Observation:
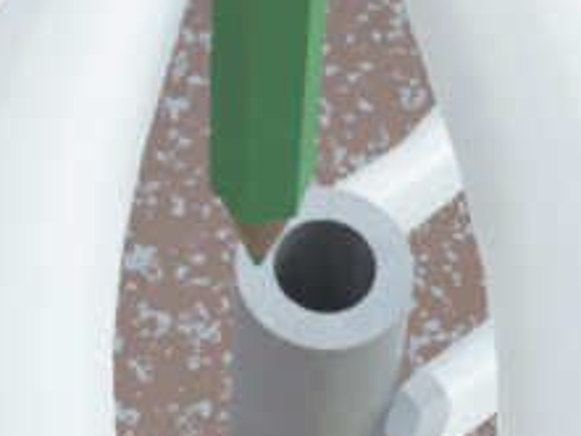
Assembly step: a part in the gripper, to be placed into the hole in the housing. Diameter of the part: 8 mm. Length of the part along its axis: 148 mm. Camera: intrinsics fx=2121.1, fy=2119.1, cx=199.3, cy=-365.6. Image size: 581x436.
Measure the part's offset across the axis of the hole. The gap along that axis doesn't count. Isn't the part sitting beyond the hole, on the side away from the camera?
No
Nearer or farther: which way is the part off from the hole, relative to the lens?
Nearer
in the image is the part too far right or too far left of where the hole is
too far left
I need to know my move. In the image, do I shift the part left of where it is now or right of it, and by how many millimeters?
Right of it, 5.4 mm
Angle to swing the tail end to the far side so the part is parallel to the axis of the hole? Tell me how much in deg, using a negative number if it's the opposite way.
0
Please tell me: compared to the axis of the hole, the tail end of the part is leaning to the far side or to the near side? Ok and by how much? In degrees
0 degrees
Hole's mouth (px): (324, 265)
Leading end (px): (257, 262)
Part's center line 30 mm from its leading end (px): (267, 41)
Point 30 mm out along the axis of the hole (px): (345, 56)
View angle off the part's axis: 29 degrees
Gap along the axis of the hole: 5.9 mm
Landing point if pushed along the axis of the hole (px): (255, 299)
